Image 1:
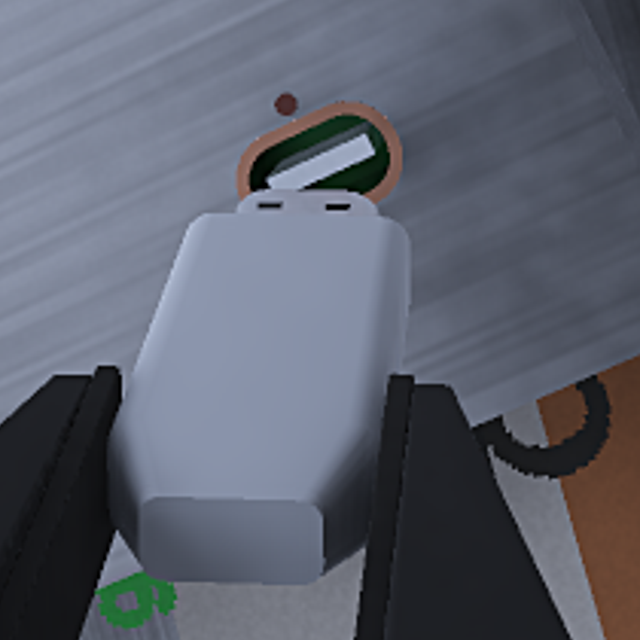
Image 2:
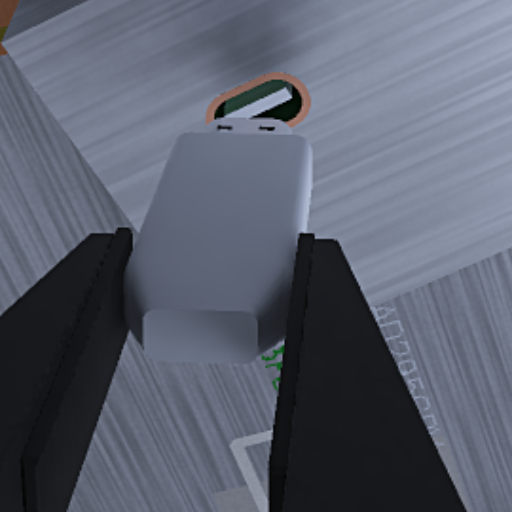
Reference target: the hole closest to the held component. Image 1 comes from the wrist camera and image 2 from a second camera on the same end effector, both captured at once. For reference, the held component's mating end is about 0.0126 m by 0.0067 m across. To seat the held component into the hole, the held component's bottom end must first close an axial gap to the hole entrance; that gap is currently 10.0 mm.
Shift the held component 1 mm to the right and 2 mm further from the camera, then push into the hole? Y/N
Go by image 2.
No. Swing the held component's rear end 5.1 degrees to the right and 8.4 degrees further from the camera, pivoting on its tip. Turn it 27.4 degrees anticlockwise, as seen from its rear end. Then make that move, and slide it straight in.
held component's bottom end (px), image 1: (308, 225)
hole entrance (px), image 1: (319, 169)
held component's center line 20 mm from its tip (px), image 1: (277, 349)
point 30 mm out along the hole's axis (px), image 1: (242, 283)
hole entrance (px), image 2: (258, 110)
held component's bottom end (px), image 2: (248, 140)
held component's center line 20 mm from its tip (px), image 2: (229, 217)
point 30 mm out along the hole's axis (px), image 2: (253, 252)
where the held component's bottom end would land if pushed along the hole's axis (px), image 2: (250, 98)
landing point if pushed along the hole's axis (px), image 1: (330, 191)
